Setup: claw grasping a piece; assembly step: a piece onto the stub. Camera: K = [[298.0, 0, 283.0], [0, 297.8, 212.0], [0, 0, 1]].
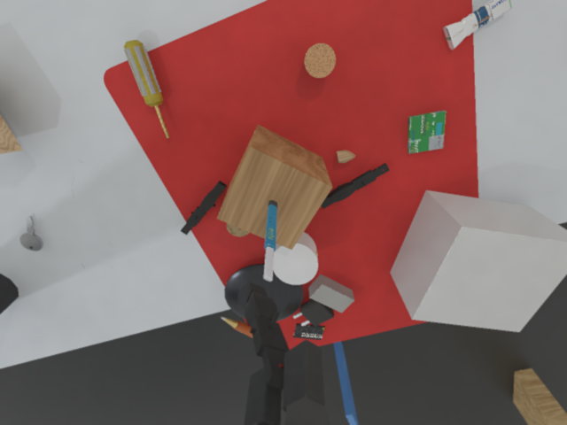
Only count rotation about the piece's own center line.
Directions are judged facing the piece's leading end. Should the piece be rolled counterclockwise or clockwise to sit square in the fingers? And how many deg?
counterclockwise, 14 degrees
